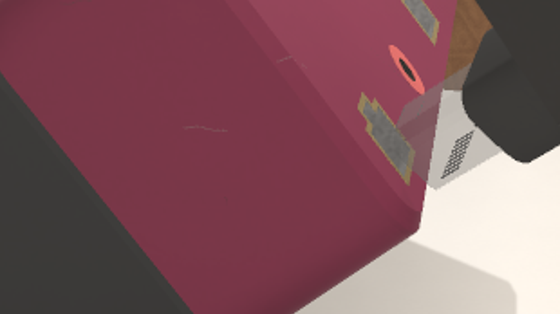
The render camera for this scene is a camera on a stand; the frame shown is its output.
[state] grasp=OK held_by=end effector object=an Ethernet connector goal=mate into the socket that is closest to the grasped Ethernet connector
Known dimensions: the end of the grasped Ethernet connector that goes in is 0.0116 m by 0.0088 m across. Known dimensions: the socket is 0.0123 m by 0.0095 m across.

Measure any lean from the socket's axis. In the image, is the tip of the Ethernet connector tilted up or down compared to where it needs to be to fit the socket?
up

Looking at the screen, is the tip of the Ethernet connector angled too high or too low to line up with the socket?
Too high

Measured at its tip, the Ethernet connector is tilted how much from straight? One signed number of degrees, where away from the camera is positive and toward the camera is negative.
+27°

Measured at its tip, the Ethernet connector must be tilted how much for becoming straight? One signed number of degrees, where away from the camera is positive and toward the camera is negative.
-27°

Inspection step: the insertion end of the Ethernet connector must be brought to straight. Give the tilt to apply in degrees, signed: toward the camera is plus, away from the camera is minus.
27°

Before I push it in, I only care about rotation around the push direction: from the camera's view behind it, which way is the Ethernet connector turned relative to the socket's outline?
Counterclockwise

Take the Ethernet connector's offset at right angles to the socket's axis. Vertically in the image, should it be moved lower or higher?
Higher
